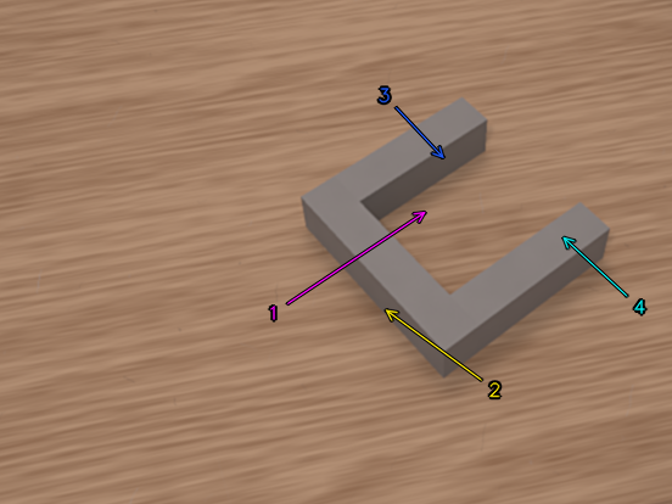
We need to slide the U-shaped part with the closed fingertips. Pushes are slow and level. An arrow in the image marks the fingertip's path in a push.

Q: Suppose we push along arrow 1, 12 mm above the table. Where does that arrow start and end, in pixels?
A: From (287, 303) to (424, 212)

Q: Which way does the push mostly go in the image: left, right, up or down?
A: right

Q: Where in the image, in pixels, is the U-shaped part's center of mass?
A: (437, 238)

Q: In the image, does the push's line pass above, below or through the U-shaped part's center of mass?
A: Above it

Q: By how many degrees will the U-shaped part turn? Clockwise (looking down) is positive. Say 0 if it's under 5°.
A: 16
